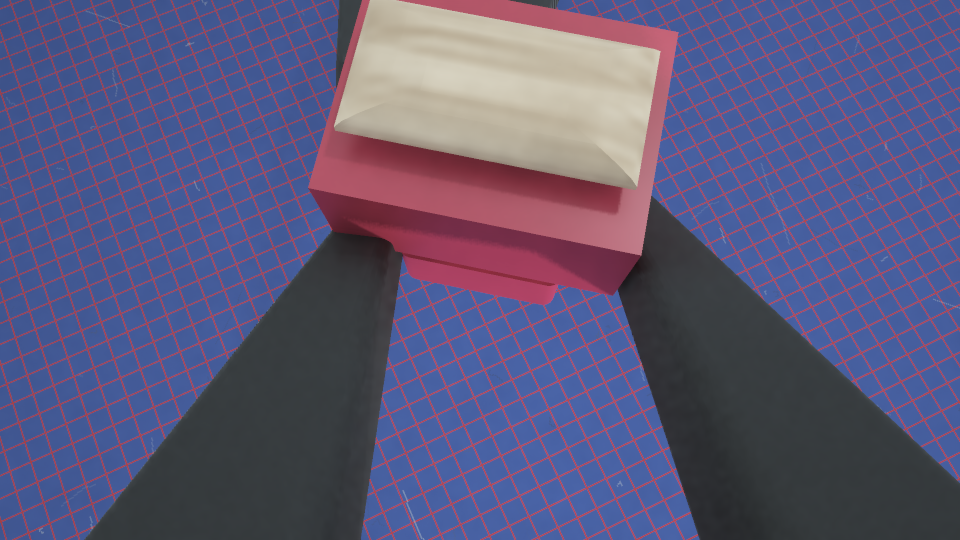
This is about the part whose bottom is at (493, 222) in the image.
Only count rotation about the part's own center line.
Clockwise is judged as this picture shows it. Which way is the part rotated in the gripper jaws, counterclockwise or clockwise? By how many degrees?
Clockwise, 13°
